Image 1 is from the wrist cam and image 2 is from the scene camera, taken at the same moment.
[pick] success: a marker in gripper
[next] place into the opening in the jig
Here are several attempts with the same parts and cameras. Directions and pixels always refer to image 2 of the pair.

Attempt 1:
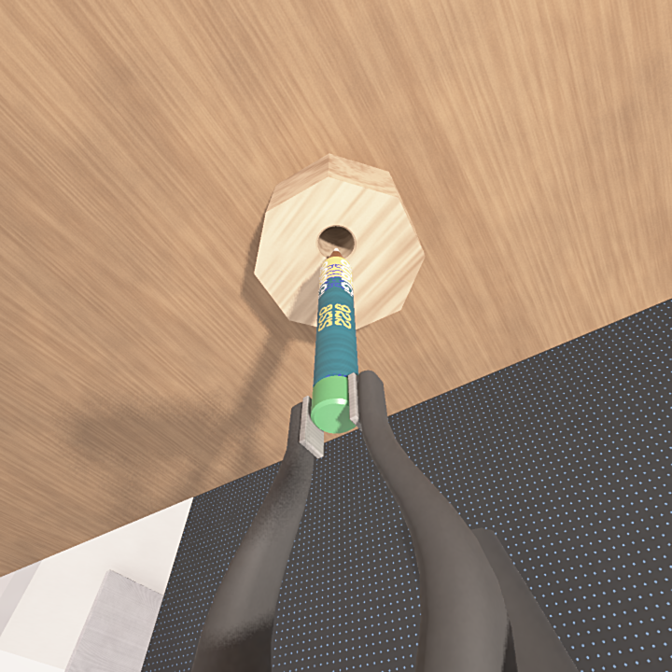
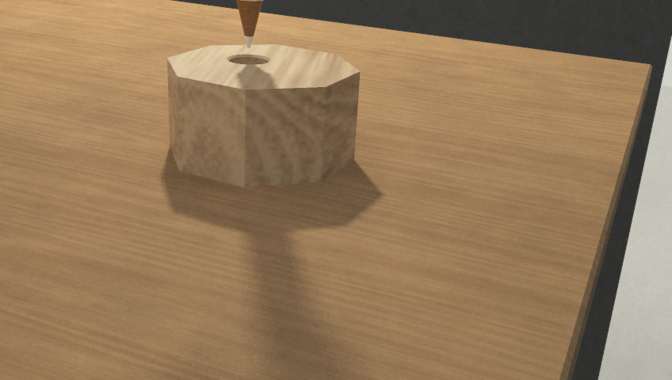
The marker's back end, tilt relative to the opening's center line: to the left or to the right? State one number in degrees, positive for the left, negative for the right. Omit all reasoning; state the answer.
0

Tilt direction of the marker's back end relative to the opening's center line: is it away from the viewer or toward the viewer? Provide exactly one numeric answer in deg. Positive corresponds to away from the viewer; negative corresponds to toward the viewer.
0

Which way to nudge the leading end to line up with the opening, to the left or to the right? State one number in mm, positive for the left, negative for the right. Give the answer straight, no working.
0.0
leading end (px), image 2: (248, 47)
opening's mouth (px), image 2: (248, 59)
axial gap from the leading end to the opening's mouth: 5.9 mm

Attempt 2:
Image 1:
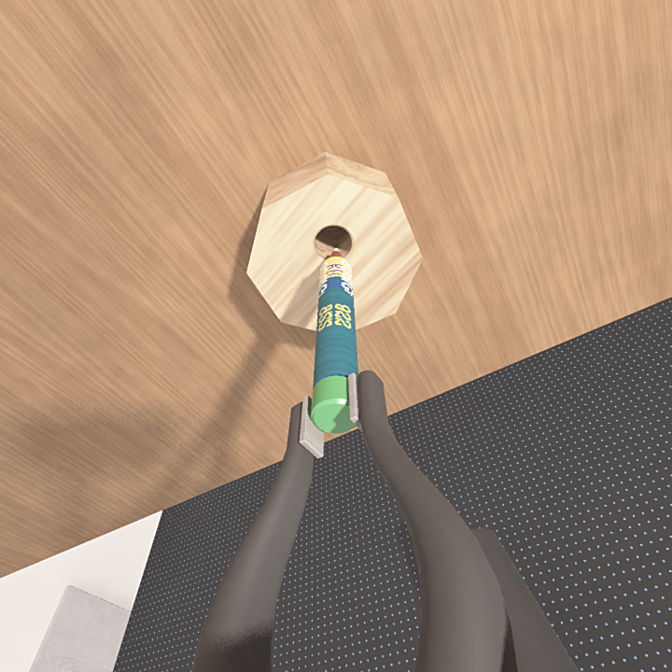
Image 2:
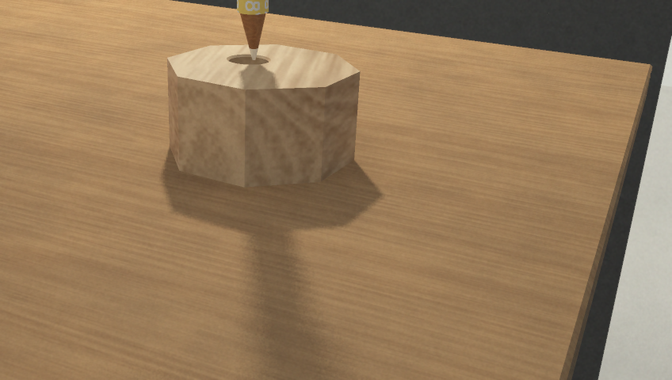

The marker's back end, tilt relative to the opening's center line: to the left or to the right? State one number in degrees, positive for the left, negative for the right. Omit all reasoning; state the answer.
2

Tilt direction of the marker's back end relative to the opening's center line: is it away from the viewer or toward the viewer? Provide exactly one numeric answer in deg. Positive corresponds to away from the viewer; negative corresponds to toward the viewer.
-2

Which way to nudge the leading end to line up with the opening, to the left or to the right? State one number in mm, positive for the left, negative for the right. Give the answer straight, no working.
2.6
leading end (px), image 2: (254, 59)
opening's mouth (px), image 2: (248, 59)
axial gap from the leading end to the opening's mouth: 0.2 mm
